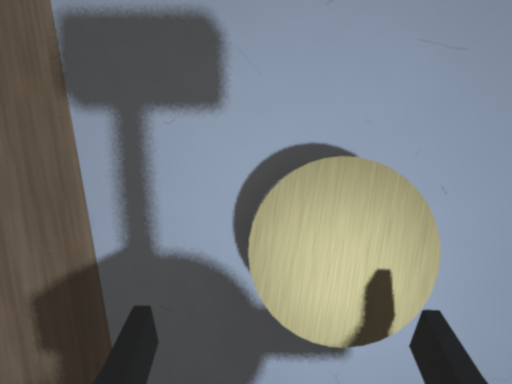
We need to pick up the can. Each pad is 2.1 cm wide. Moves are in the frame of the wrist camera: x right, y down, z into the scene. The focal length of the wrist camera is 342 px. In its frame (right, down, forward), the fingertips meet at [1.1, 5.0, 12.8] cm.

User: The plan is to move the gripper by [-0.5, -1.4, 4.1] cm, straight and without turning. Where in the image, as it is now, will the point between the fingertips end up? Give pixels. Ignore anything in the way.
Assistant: [268, 266]

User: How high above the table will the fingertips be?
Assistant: 1.8 cm

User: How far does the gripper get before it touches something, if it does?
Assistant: About 2.1 cm

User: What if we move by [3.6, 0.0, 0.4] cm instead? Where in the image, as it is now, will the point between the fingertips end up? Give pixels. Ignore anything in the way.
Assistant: [376, 323]

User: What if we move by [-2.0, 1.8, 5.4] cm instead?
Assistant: [238, 321]

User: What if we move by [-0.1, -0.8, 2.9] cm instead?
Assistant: [277, 285]

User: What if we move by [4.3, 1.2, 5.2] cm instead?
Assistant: [359, 310]

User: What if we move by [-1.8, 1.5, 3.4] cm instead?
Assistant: [240, 330]

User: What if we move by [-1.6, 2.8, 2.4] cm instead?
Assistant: [243, 367]
